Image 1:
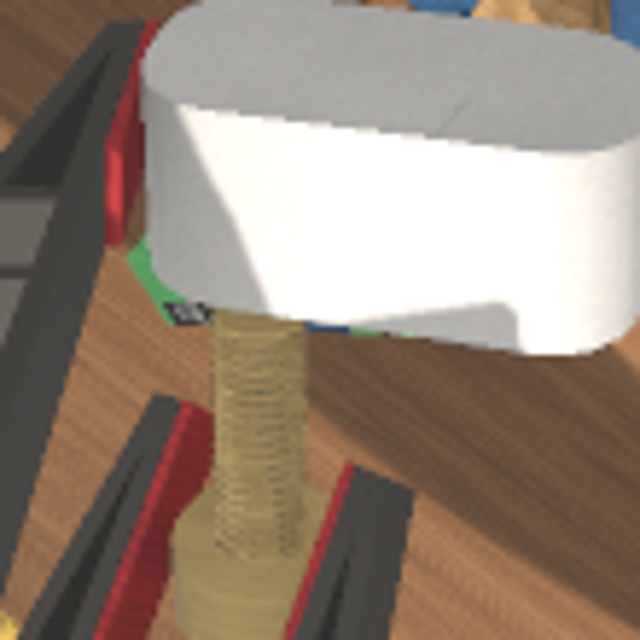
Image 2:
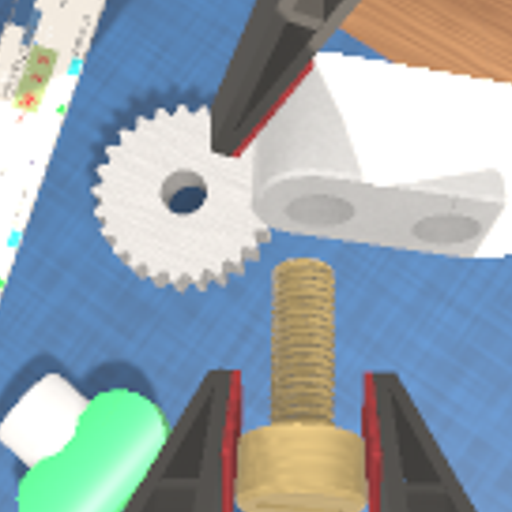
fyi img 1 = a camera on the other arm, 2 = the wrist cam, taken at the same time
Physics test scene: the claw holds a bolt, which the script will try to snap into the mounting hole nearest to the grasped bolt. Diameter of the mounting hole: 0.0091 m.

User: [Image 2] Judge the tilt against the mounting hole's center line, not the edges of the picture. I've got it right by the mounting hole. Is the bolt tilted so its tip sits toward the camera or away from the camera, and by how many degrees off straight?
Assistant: Tip away from the camera, 2°
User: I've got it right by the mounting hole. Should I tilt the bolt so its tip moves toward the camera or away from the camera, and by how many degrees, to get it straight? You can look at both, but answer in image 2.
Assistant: Tip toward the camera, 2°
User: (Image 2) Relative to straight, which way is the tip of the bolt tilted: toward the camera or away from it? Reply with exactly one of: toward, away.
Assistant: away
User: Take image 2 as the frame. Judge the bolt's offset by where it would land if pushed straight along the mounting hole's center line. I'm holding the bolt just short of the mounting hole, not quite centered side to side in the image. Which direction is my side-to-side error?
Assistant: Leftward.
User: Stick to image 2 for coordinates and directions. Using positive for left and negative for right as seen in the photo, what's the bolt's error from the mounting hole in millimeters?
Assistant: +2 mm
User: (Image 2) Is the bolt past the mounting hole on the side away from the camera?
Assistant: Yes
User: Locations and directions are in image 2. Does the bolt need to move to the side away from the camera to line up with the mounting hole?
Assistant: No
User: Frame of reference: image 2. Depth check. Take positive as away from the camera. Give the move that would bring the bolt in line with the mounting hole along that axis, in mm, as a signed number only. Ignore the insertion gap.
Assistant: -1
